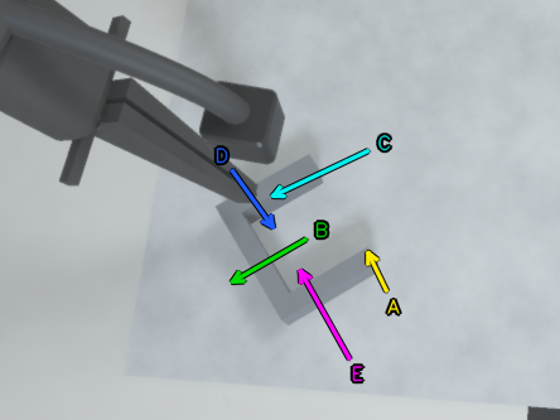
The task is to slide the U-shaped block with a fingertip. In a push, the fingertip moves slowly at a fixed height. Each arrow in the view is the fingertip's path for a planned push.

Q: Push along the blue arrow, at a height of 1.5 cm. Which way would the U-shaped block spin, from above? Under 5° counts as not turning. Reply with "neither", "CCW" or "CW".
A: neither
